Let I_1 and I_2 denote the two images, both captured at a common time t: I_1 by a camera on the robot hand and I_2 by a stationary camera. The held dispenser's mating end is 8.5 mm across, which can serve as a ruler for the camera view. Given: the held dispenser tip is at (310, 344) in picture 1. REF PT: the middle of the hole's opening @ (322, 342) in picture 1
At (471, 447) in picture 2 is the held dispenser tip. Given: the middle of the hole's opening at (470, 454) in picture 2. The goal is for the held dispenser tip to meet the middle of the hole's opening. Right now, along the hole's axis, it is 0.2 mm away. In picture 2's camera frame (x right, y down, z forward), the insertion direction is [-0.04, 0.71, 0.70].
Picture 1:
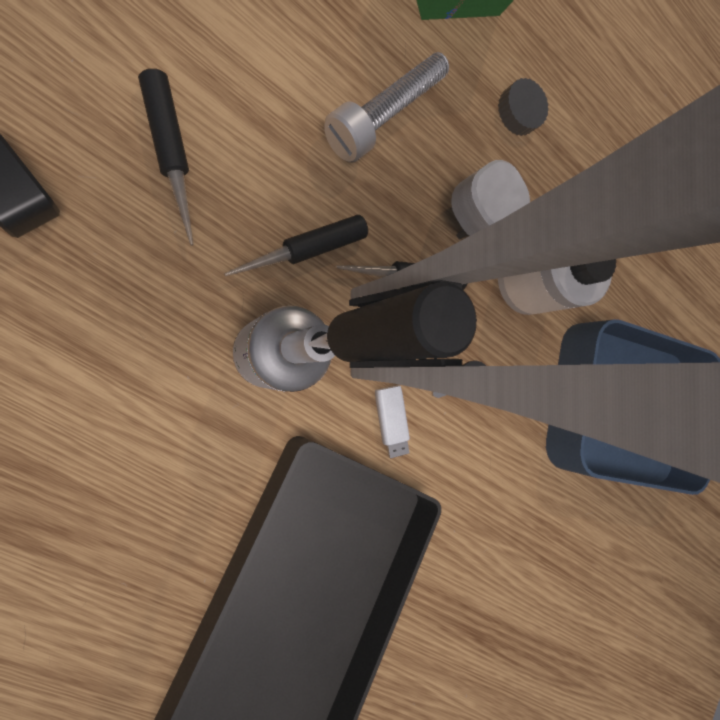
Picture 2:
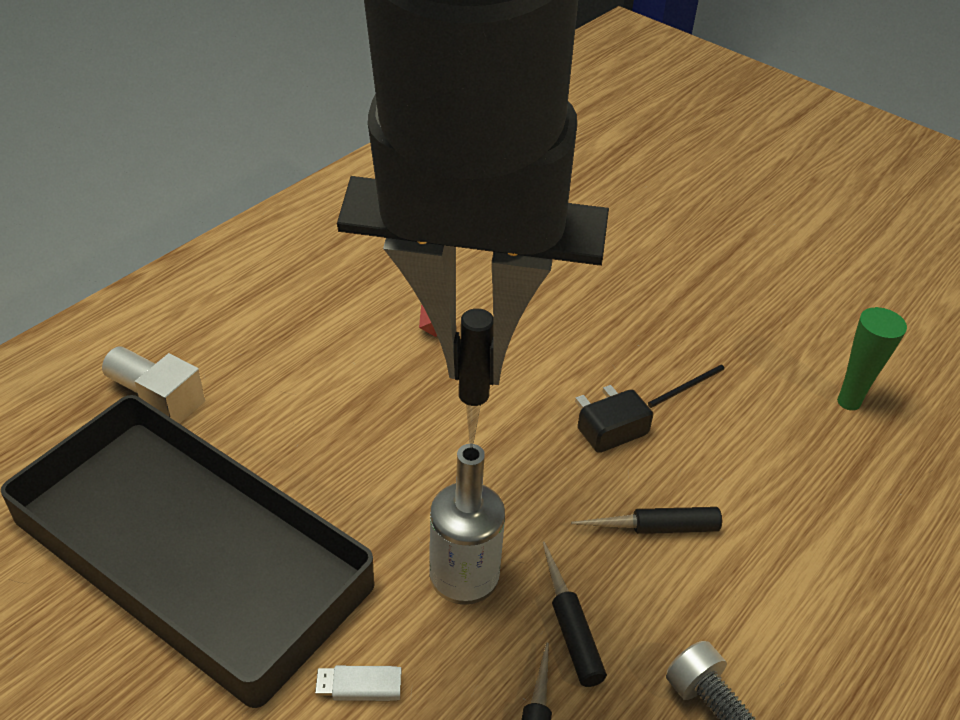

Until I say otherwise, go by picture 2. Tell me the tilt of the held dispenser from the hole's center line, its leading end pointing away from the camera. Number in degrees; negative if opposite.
1
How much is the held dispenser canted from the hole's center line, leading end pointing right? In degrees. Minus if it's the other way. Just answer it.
0
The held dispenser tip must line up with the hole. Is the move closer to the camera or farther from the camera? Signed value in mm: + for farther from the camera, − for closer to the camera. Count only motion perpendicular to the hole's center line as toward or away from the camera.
-5
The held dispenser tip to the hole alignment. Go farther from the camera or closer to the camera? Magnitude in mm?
closer, 5 mm
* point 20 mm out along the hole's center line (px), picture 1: (339, 339)
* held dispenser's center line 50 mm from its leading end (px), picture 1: (364, 334)
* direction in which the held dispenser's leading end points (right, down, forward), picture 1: [-0.38, 0.01, 0.93]
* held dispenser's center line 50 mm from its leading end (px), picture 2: (474, 380)
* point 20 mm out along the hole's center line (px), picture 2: (472, 428)
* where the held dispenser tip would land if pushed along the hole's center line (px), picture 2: (471, 447)
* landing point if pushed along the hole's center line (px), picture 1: (310, 344)
